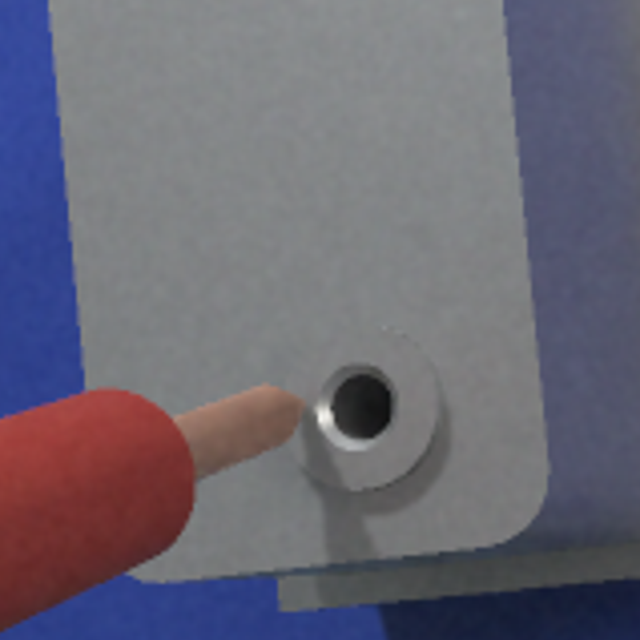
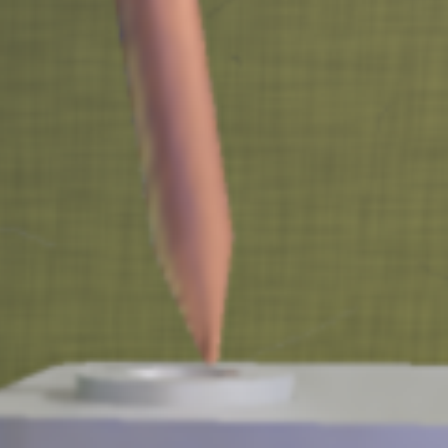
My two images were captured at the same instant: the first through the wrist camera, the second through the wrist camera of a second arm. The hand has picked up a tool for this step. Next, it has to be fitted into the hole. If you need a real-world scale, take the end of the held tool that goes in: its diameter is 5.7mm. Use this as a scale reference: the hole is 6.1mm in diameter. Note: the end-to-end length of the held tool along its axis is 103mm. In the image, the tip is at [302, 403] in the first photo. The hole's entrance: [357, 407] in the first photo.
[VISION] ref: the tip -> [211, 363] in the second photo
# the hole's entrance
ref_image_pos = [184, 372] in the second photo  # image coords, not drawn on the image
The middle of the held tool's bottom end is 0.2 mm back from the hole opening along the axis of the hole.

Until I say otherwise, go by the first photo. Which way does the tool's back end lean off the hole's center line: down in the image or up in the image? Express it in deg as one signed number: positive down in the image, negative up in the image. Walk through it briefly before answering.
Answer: Tip at [302, 403]
50 mm back along its center line: [62, 498]
If it were straight, that would be at [28, 375]
The difference has a component of 118.4 px down in the image
At about 13.33 px/mm, that's 118.4 / 13.33 = 8.9 mm
Its back end leans asin(8.9 / 50) = 10° that way, so its tip points up in the image
Final answer: 10
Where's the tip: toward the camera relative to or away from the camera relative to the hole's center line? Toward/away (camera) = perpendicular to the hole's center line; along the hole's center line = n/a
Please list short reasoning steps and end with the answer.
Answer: The first photo: tip at [302, 403], hole at [357, 407]
The second photo: tip at [211, 363], hole at [184, 372]
Let g be the gap along the axis, d the offset away from the first photo's camera, and s the offset downward in the first photo
s ≈ 0.1 mm
In the first photo it looks 5.1 mm out along the axis: 0.39 g + 0.92 d = 5.1
In the second photo it looks 0.7 mm out along the axis: 1.0 g + 0.08 d + 0.03 s = 0.7
Solving: g = 0.3 mm, d = 5.4 mm
Final answer: Away
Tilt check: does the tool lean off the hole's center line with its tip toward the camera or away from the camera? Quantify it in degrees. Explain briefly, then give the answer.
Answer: Tip at [302, 403]
50 mm back along its center line: [62, 498]
If it were straight, that would be at [28, 375]
The difference has a component of 40.7 px toward the camera
At about 11.49 px/mm, that's 40.7 / 11.49 = 3.5 mm
Its back end leans asin(3.5 / 50) = 4° that way, so its tip points away from the camera
Final answer: 4° away
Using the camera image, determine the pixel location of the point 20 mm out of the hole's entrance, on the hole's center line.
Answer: [265, 397]
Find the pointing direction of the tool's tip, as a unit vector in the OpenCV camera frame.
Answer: [0.51, -0.23, 0.83]
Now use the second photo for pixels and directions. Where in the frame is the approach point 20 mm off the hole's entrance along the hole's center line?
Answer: [195, 80]
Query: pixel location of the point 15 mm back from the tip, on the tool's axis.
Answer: [179, 155]
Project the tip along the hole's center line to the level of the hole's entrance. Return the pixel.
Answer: [210, 366]
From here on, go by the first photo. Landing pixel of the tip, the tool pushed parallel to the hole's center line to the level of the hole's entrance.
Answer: [303, 403]
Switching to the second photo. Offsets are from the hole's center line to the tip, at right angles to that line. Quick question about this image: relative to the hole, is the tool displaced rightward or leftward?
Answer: It's displaced rightward.
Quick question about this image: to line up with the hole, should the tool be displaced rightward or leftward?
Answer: It should be displaced leftward.
